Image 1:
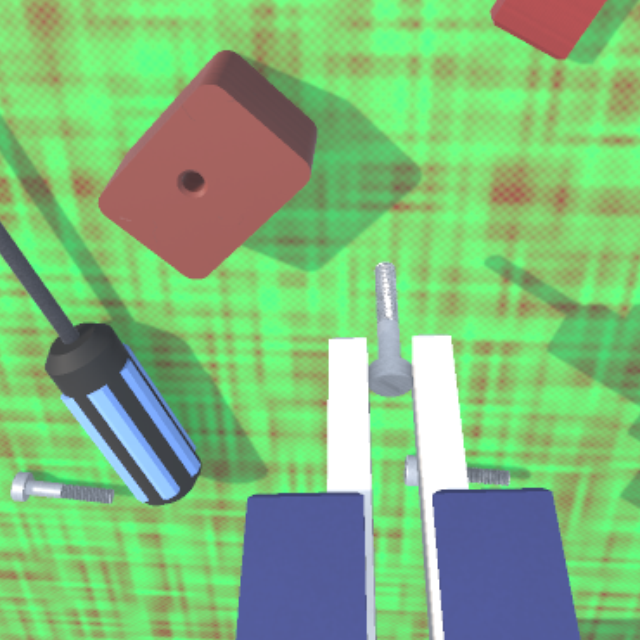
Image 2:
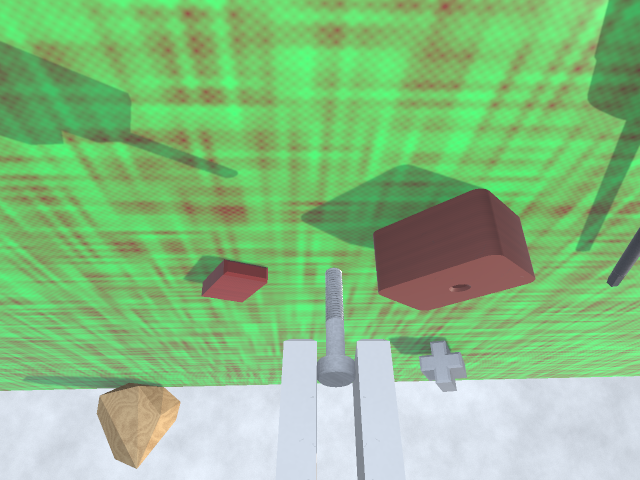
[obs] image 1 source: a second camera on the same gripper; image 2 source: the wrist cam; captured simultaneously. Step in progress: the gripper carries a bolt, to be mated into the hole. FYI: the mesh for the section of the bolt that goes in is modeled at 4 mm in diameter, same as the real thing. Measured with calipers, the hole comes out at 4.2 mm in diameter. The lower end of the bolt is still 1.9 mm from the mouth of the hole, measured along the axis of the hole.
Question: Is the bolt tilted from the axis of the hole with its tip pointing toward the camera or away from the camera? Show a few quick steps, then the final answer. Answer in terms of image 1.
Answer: Tip at (385, 268)
20 mm back along its center line: (389, 355)
If it were straight, that would be at (385, 333)
The difference has a component of 23.0 px away from the camera
At about 4.65 px/mm, that's 23.0 / 4.65 = 4.9 mm
Its back end leans asin(4.9 / 20) = 14° that way, so its tip points toward the camera
=> Toward
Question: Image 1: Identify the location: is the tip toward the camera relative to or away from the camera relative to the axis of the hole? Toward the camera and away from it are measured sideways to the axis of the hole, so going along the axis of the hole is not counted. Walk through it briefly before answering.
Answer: Image 1: tip at (385, 268), hole at (192, 183)
Image 2: tip at (333, 272), hole at (459, 288)
Let g be the gap along the axis, d the offset away from image 1's camera, and s the offset to the right in image 1
s ≈ 38.1 mm
In image 1 it looks 0.0 mm out along the axis: 0.5 g + 0.84 d - 0.22 s = 0.0
In image 2 it looks -7.5 mm out along the axis: 0.94 g - 0.28 d - 0.18 s = -7.5
Solving: g = 1.9 mm, d = 8.8 mm
=> Away
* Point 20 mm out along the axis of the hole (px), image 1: (167, 241)
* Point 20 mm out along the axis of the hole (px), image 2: (473, 363)
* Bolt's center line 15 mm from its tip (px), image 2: (334, 328)
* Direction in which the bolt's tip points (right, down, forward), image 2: [0.00, -0.74, 0.67]
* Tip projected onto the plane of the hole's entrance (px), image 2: (333, 264)
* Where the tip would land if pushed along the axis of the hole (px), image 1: (385, 262)
